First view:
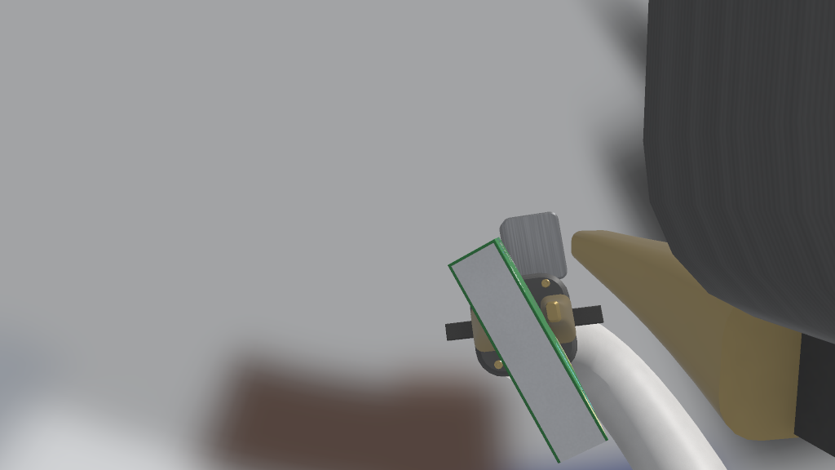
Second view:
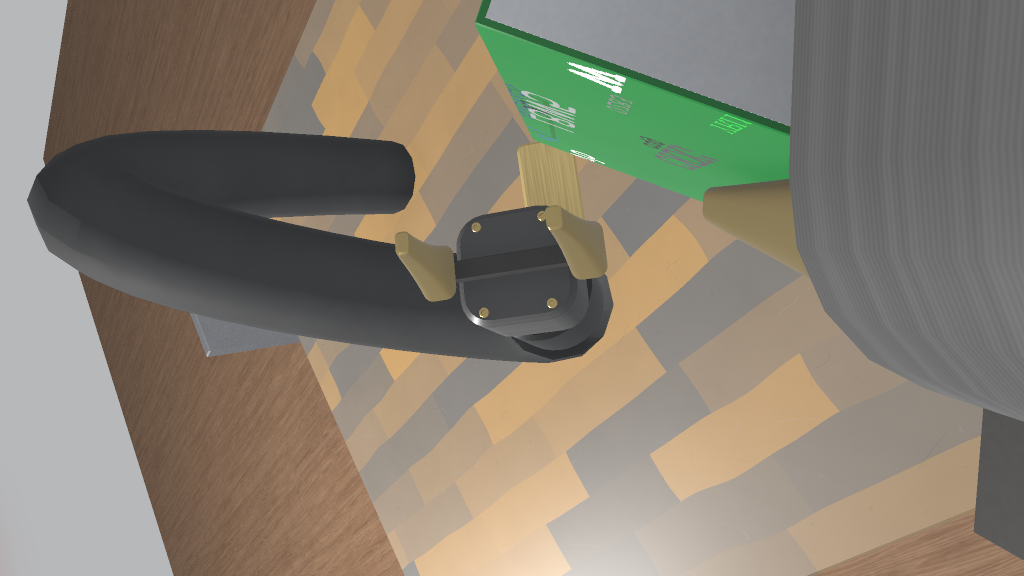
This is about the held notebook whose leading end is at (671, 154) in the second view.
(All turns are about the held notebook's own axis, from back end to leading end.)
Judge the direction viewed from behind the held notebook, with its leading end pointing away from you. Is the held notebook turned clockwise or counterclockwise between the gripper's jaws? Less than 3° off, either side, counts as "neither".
clockwise

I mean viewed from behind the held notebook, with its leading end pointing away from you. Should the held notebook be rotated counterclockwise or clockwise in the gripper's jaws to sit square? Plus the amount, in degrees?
20.9° counterclockwise

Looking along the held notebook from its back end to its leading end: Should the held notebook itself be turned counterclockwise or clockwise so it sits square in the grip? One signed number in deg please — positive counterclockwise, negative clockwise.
20.9

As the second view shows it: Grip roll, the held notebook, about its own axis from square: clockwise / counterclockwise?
clockwise
